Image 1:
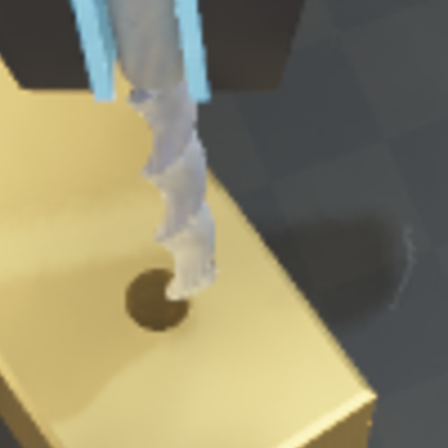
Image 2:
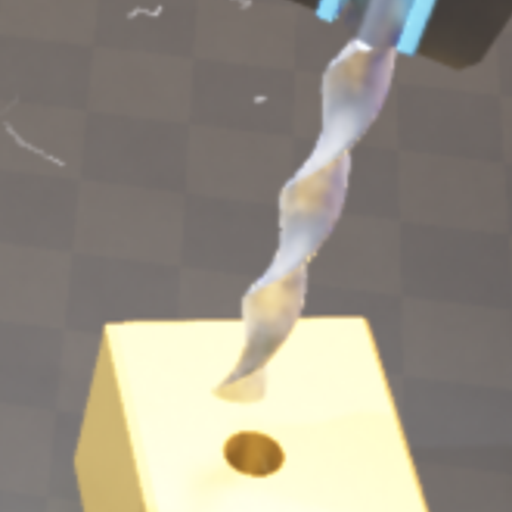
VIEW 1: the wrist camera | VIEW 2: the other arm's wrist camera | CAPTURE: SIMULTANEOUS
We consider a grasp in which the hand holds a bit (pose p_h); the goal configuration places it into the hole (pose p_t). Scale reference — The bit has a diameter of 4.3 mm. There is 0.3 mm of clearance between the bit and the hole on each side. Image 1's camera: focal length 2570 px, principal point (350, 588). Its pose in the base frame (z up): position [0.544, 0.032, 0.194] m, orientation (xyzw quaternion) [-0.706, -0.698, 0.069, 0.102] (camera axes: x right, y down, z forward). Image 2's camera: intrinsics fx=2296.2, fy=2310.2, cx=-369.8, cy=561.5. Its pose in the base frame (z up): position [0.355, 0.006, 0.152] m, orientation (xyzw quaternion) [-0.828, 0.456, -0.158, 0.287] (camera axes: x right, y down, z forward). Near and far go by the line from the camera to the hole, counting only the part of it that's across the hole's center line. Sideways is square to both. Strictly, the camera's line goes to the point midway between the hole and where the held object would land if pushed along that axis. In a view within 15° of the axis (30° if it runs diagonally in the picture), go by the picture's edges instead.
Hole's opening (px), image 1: (157, 299)
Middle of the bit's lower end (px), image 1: (192, 282)
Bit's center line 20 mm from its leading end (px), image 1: (173, 168)
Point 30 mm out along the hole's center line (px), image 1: (144, 129)
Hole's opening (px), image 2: (253, 453)
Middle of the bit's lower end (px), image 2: (238, 394)
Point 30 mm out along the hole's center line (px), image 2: (348, 159)
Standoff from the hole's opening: 4.9 mm
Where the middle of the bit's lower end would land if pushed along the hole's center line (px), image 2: (225, 436)
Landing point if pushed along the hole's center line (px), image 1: (193, 305)
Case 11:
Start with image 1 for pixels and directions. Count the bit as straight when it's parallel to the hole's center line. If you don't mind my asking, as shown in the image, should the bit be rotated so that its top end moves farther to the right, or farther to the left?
Its top end should move 3° farther to the right.
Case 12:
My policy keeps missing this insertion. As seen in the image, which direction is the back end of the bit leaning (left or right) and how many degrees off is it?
Left, 3 degrees
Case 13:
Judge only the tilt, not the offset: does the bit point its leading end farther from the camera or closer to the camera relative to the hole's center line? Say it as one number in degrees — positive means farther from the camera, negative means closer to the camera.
0
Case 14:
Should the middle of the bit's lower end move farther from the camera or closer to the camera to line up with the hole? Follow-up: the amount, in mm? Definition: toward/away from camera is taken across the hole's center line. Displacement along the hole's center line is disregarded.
0.6 mm farther
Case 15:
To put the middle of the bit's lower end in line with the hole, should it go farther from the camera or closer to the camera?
Farther
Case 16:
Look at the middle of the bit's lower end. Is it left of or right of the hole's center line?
Right
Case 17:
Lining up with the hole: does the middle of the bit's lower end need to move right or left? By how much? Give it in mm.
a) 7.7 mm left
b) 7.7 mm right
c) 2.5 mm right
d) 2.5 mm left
d
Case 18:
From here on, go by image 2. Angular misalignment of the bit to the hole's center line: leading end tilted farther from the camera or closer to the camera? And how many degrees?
1 degree farther
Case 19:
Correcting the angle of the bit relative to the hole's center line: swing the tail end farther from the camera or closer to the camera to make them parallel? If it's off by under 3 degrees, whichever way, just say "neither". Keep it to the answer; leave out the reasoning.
neither
